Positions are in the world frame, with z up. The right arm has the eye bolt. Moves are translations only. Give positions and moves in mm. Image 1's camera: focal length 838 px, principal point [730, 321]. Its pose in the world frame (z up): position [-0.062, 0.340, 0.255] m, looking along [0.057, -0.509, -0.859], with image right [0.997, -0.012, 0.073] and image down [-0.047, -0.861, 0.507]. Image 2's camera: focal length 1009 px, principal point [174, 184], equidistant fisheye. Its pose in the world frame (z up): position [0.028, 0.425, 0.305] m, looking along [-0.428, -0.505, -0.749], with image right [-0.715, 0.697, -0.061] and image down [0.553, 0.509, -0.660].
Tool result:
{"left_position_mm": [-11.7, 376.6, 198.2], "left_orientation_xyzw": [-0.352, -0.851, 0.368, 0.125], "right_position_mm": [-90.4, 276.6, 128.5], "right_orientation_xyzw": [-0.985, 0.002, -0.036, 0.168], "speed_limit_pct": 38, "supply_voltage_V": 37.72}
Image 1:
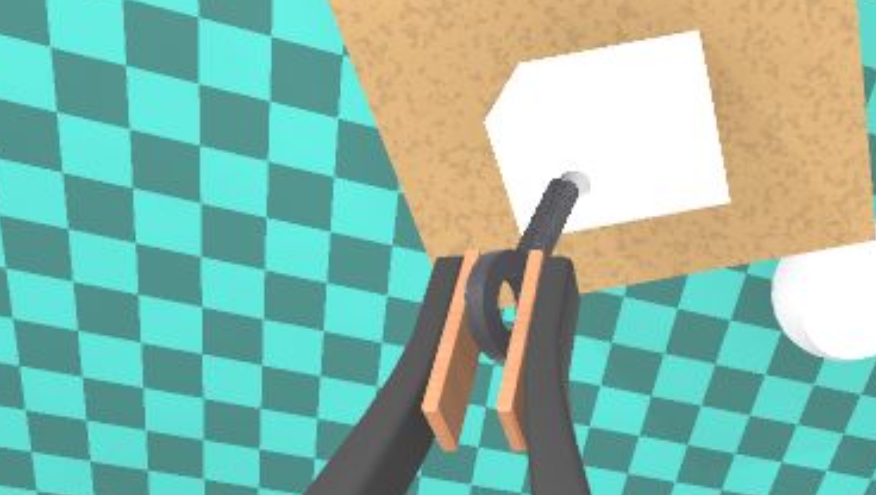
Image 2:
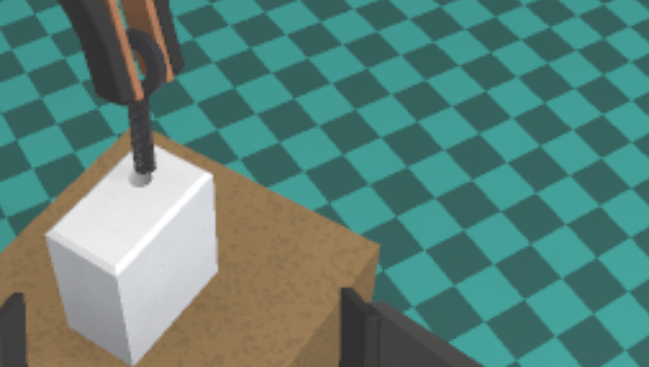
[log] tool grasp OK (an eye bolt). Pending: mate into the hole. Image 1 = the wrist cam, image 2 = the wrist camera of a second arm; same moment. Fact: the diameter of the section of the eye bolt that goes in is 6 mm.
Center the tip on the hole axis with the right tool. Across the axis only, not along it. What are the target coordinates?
[-88.7, 276.2, 128.5]

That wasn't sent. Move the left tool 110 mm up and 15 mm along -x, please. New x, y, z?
[-26.7, 376.6, 308.2]
